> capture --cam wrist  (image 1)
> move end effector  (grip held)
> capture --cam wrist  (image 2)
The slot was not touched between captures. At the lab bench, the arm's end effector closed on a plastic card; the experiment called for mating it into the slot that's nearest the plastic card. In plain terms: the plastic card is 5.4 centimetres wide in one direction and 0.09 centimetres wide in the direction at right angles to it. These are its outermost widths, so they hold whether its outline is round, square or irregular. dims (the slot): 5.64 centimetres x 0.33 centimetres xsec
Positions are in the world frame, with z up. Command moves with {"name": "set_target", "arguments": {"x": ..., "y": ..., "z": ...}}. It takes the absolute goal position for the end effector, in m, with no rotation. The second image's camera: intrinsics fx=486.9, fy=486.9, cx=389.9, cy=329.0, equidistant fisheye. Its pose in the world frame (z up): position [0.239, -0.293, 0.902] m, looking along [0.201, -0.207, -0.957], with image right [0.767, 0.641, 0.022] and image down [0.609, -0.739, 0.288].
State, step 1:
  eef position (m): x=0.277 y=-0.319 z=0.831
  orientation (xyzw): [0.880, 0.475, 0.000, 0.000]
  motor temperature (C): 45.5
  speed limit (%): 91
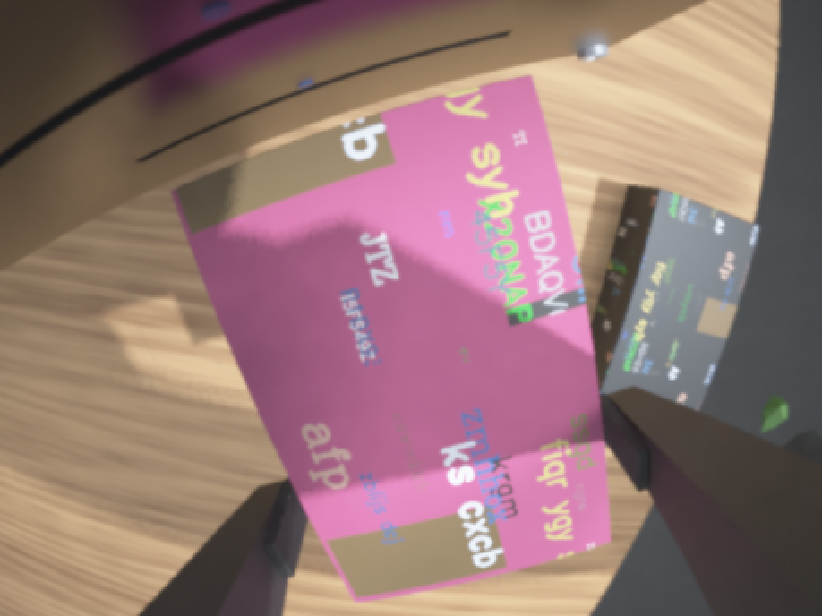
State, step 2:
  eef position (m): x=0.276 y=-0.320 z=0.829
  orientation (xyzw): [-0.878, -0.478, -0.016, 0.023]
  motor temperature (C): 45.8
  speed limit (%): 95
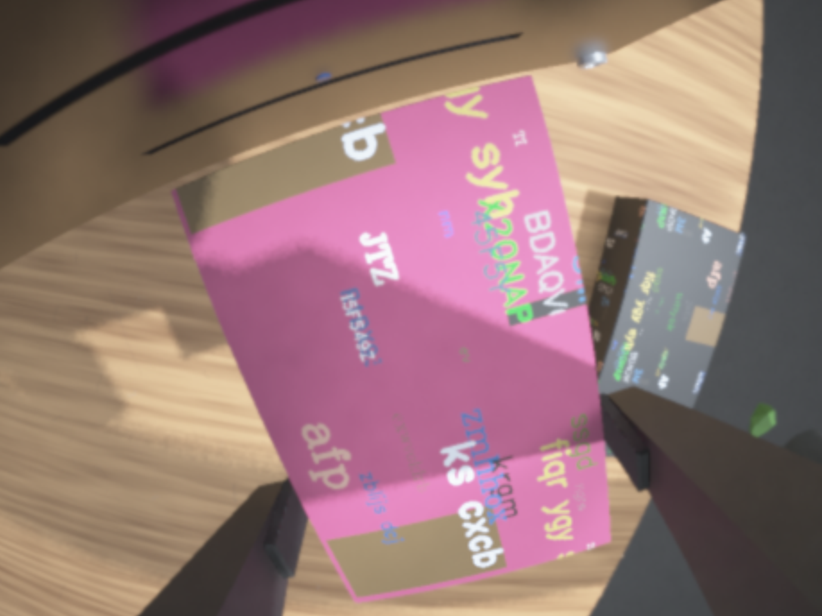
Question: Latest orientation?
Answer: [-0.878, -0.478, -0.016, 0.023]
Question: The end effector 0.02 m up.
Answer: {"name": "set_target", "arguments": {"x": 0.276, "y": -0.320, "z": 0.849}}
